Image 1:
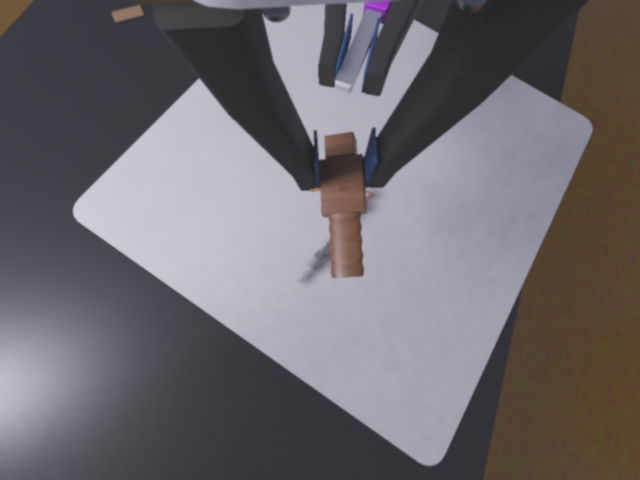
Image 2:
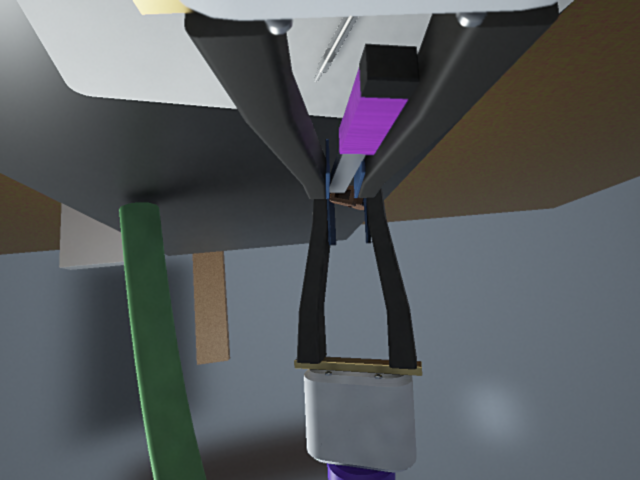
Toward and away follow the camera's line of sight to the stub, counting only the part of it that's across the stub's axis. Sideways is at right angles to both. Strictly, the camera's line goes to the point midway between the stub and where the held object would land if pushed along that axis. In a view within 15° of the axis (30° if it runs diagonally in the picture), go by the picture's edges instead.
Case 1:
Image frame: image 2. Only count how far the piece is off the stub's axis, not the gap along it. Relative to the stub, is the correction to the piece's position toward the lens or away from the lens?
Toward the lens
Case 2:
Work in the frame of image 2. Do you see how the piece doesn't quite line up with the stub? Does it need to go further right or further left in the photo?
It needs to go further left.
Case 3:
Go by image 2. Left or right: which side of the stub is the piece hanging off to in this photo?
right
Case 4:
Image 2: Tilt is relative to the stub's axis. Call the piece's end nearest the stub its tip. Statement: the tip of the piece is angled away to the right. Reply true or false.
false
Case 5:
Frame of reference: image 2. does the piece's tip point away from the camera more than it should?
no
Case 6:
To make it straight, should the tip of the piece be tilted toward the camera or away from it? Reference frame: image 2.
The tip should be tilted 18° away from the camera.
